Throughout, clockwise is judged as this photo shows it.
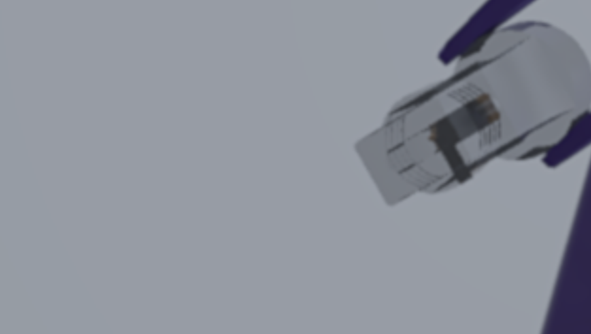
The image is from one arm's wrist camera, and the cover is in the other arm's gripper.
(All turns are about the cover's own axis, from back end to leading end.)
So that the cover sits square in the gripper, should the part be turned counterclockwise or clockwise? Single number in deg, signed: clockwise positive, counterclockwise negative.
-16
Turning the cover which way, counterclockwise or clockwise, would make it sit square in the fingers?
Counterclockwise
